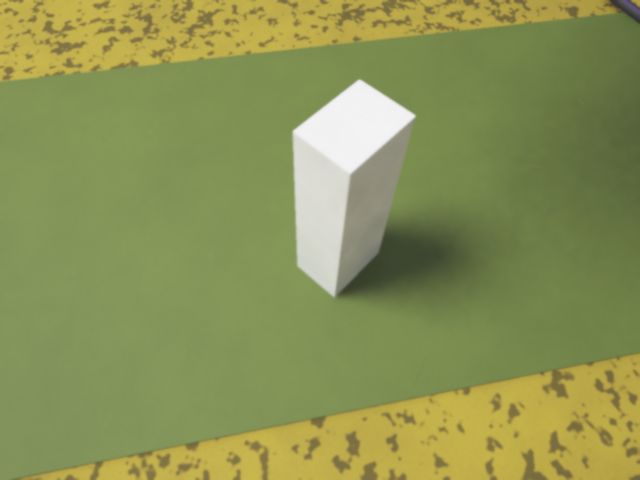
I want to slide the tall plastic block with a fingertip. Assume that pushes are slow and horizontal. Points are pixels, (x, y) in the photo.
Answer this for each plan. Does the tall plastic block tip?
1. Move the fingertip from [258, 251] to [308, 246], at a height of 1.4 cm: No
